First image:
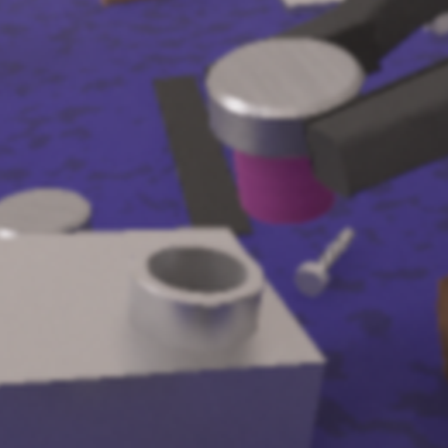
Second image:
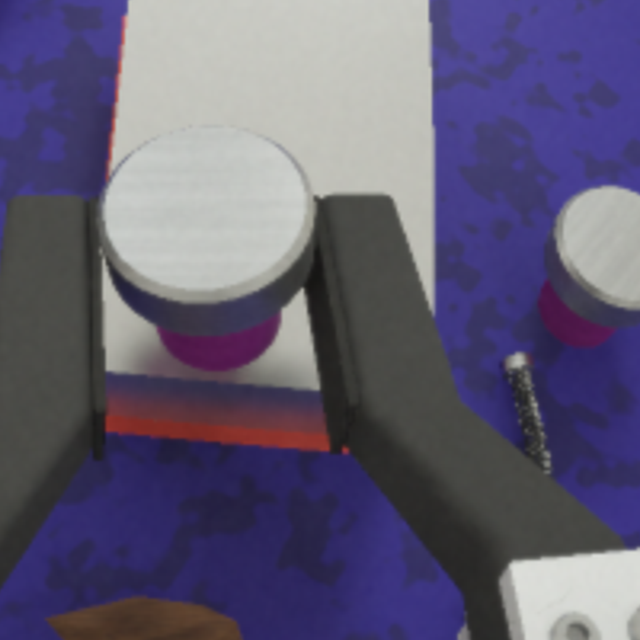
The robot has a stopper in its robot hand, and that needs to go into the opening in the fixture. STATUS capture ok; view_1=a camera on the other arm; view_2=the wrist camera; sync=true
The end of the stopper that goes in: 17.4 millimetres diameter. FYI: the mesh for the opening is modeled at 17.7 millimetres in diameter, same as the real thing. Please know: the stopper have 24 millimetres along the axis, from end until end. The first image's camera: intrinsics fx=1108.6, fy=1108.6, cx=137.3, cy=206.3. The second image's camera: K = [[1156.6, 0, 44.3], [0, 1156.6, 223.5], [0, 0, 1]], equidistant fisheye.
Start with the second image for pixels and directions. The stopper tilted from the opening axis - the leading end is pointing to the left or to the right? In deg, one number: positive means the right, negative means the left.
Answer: 9.4
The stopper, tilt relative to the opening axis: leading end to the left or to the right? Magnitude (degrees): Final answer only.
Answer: right, 9.4°
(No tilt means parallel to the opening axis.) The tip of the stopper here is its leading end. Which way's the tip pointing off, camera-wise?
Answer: Toward the camera.
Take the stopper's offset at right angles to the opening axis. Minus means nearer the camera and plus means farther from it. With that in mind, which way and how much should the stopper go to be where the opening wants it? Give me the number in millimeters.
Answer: +14.7 mm
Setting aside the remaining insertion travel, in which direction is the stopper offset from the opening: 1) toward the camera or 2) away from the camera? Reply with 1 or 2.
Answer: 1
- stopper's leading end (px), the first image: [287, 196]
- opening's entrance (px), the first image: [197, 268]
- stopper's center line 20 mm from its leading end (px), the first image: [284, 93]
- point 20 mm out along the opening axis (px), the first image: [210, 160]
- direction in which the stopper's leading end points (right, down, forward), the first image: [0.10, 0.81, 0.57]
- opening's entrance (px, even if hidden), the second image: [217, 243]
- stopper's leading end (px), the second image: [218, 315]
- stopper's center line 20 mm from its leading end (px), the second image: [207, 224]
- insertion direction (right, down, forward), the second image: [0.08, 0.37, 0.92]
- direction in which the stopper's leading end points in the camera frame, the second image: [0.19, 0.58, 0.79]
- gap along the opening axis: 12.9 mm
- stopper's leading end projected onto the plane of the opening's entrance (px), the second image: [212, 343]
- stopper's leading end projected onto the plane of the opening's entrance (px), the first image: [277, 264]
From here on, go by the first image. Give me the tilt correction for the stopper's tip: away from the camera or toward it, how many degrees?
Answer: Toward the camera, 12.7°
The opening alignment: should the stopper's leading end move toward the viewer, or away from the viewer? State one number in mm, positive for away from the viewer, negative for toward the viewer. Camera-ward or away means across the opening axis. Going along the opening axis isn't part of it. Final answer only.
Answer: -6.0
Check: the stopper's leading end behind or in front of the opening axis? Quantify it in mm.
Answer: behind, 6.0 mm
